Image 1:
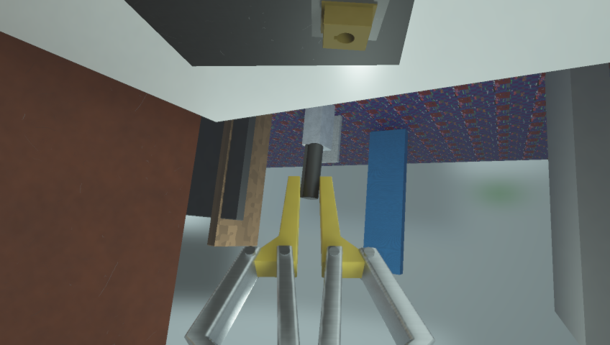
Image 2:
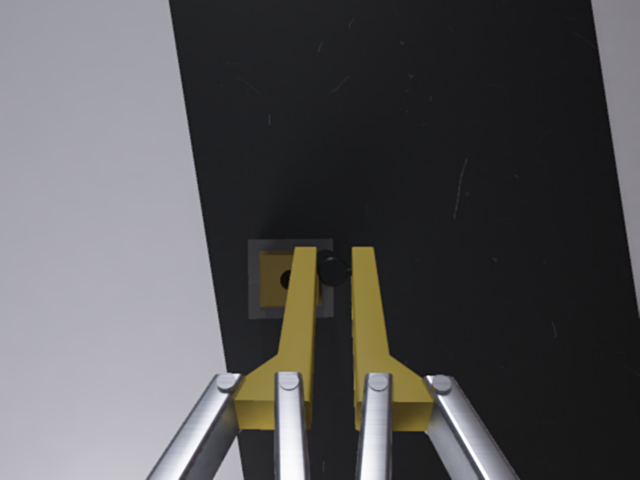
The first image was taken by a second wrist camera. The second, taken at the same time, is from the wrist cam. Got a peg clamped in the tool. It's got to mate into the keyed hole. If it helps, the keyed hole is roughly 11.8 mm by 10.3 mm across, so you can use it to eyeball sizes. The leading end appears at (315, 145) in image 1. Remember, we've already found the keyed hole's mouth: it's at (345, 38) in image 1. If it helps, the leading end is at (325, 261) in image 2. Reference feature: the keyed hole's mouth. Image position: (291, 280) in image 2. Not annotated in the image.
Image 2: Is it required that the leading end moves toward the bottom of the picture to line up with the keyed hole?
yes
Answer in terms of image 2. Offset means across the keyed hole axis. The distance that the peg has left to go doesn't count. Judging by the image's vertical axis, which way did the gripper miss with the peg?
Up
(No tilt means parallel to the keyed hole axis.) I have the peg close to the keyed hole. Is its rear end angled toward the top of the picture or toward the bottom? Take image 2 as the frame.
Bottom
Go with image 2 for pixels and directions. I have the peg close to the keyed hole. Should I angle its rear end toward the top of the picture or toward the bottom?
Top
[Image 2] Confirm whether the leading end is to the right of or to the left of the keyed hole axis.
right
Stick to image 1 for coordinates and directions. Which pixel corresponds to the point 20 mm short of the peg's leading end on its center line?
(312, 178)
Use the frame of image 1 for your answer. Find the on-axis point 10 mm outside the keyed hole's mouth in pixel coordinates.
(344, 54)
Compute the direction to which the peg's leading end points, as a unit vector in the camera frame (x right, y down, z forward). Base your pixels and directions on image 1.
[0.11, -0.97, 0.23]
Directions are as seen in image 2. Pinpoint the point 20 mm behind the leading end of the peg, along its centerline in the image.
(330, 268)
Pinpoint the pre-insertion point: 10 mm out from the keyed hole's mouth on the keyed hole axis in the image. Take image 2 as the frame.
(291, 281)
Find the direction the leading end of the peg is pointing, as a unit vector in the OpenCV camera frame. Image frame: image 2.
[-0.08, -0.06, 0.99]
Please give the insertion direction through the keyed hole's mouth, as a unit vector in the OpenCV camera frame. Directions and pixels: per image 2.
[-0.07, 0.00, 1.00]
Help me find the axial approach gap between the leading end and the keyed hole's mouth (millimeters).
63.3
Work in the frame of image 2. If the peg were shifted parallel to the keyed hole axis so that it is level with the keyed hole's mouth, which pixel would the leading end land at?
(316, 257)
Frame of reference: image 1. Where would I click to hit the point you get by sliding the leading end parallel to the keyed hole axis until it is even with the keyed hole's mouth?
(324, 47)
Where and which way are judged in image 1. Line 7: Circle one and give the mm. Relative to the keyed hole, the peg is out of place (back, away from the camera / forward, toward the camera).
Back, away from the camera, 10.6 mm
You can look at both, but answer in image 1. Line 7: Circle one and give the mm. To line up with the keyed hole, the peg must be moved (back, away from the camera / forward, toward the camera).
Forward, toward the camera, 10.6 mm
